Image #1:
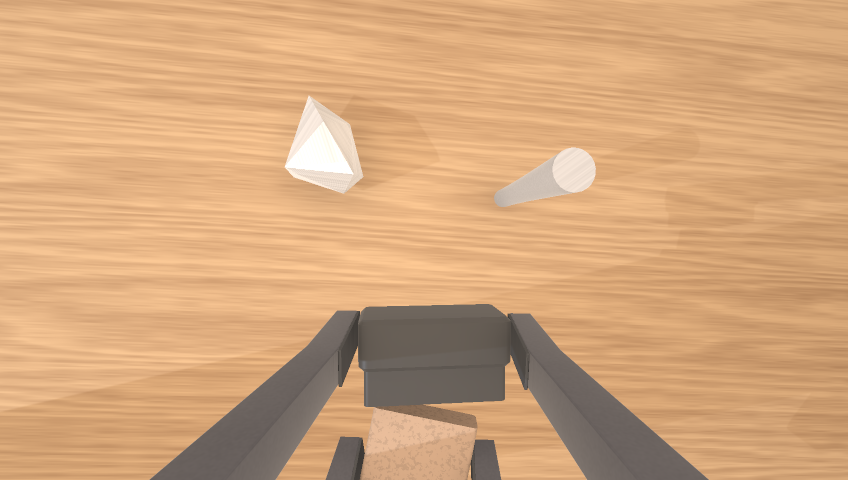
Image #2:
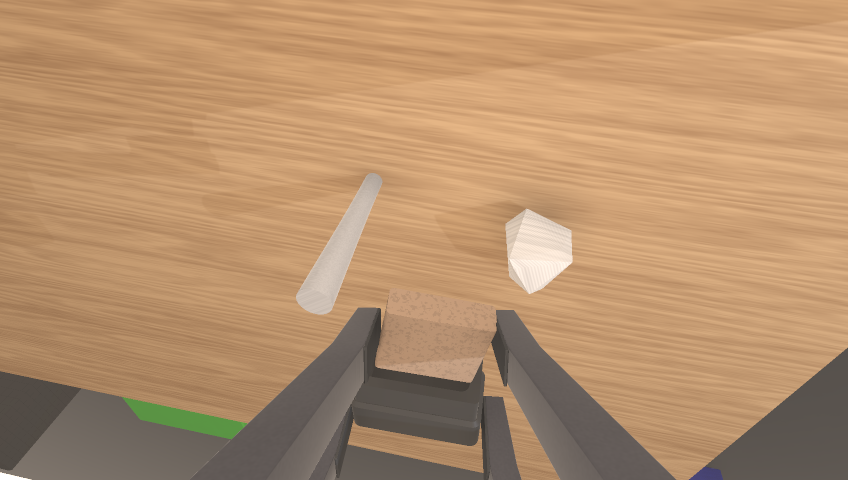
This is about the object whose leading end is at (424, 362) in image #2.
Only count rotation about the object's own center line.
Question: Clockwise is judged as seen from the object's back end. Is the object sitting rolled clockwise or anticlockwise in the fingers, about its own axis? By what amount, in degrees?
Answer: clockwise, 2°
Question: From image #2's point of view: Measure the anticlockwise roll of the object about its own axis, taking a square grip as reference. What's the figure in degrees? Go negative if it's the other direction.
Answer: -2
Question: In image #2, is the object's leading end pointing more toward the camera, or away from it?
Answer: away
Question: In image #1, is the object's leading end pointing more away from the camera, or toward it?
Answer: toward
